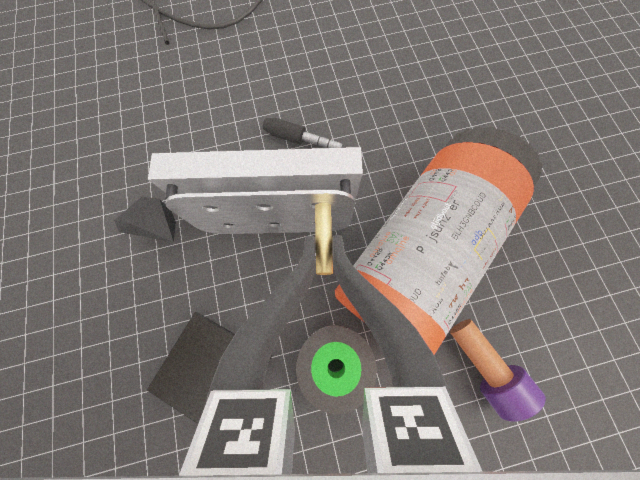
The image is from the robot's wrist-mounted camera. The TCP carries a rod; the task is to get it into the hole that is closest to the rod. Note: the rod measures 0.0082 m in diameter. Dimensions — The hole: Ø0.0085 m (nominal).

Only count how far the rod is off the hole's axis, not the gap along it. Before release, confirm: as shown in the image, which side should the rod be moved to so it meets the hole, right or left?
Left
